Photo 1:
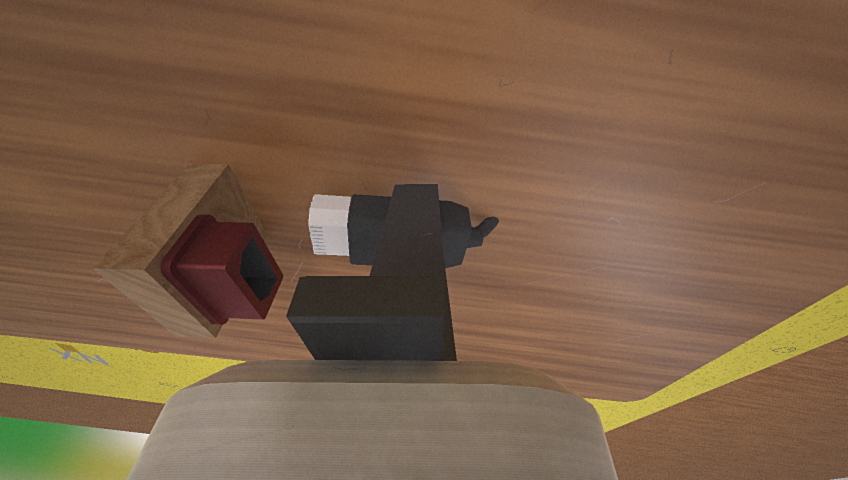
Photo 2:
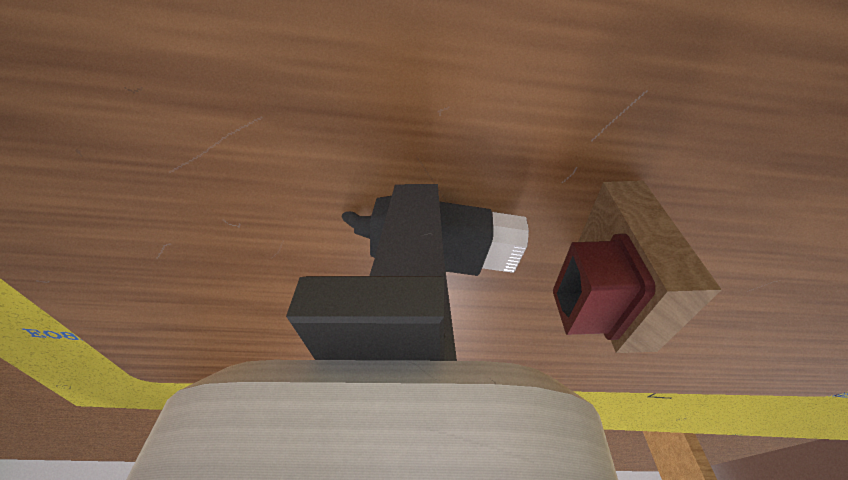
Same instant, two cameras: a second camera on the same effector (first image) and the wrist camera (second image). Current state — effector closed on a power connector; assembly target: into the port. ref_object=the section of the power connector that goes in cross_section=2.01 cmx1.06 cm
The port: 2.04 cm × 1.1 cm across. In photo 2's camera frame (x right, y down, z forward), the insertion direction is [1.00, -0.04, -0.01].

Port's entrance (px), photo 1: [258, 272]
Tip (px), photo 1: [314, 228]
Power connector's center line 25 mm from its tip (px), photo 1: [390, 232]
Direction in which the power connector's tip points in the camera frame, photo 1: [-0.99, -0.06, -0.12]
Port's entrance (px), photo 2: [569, 290]
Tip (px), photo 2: [519, 248]
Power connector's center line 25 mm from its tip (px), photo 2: [447, 238]
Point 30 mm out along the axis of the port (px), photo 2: [471, 293]
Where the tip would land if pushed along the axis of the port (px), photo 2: [553, 247]
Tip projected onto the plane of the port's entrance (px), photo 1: [279, 227]
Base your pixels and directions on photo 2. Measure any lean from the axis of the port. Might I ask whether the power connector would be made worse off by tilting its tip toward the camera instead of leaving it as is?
No
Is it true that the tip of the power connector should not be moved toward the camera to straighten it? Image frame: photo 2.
No
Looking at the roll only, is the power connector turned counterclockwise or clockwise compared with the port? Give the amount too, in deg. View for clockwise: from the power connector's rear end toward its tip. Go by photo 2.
0°
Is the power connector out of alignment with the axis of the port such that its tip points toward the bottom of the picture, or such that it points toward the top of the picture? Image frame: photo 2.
Down
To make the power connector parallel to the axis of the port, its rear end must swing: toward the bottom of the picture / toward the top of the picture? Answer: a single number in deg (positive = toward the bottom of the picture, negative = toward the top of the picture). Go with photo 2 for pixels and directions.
10
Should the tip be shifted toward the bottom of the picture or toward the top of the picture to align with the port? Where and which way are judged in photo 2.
Down
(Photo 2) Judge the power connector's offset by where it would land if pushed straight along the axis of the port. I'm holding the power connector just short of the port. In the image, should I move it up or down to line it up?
down
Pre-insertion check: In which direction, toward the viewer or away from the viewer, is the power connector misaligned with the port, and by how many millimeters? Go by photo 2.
Away from the viewer, 11.5 mm
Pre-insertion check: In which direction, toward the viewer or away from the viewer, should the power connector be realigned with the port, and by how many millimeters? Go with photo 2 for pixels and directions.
Toward the viewer, 11.5 mm
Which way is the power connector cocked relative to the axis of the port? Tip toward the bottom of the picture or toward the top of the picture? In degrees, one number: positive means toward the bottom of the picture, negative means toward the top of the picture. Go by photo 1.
-1
